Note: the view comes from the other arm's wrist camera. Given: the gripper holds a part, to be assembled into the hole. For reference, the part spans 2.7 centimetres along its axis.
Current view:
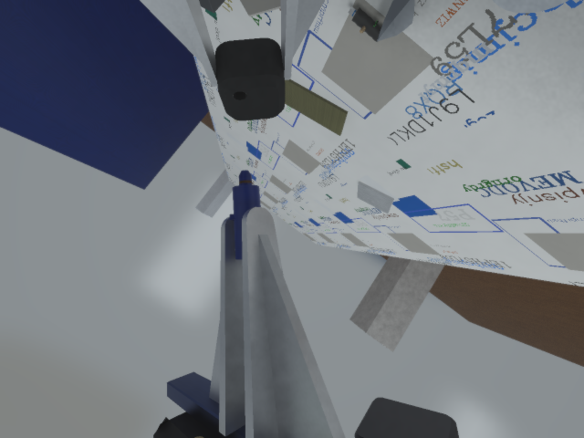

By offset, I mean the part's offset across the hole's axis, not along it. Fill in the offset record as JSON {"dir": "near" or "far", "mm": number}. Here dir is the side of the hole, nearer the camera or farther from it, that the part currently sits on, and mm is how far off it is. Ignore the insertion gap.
{"dir": "near", "mm": 3.5}
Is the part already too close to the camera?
Yes
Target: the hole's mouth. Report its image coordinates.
(240, 96)
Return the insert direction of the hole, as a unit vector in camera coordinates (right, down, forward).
[-0.11, -0.98, 0.17]
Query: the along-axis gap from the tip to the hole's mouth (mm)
28.2 mm
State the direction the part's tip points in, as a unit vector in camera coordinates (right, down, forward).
[-0.07, -0.99, 0.07]
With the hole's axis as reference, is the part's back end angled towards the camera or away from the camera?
away
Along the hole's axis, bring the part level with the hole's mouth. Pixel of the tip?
(237, 89)
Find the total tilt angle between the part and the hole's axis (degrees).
6°
